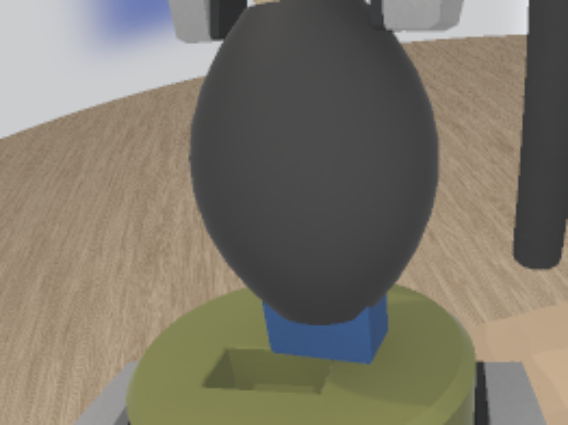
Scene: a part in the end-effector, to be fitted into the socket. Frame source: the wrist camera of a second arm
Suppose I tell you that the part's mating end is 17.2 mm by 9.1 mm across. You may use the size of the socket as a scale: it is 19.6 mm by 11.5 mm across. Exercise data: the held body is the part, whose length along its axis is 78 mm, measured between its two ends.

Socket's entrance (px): (269, 367)
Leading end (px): (330, 344)
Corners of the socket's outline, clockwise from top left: (227, 346), (336, 350), (319, 392), (200, 385)
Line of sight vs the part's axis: 59.1°
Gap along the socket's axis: 1.1 mm
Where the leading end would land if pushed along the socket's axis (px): (331, 349)
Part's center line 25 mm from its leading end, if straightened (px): (314, 193)
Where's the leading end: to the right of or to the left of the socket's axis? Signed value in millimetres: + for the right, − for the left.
10.4
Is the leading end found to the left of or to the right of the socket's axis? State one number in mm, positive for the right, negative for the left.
10.4
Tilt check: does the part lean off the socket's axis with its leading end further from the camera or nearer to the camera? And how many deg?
0.0°
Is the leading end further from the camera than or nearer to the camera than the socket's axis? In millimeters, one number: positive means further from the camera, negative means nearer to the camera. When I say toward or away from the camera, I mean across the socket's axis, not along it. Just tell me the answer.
2.4
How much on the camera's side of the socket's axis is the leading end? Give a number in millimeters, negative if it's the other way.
-2.4
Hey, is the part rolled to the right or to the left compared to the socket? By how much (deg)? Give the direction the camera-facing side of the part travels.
Left, 8.0°
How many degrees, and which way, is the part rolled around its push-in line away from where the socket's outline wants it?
8.0° clockwise.
